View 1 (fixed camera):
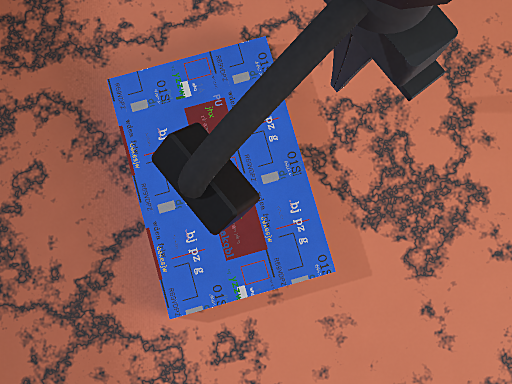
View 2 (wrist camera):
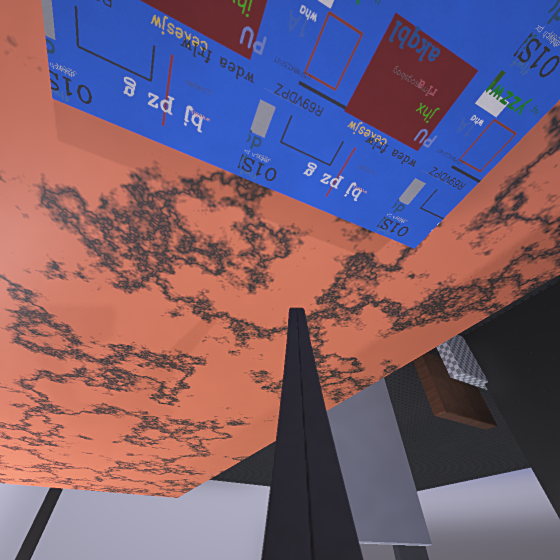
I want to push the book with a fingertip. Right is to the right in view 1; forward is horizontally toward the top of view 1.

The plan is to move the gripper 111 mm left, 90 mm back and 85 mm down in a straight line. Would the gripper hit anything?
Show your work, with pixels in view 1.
Path of the gripper's tip: [337, 85] to [183, 230]
Height above the table: 64 mm to -21 mm
After 87 mm, a finger hits the book at [251, 161].
Answer: Yes.
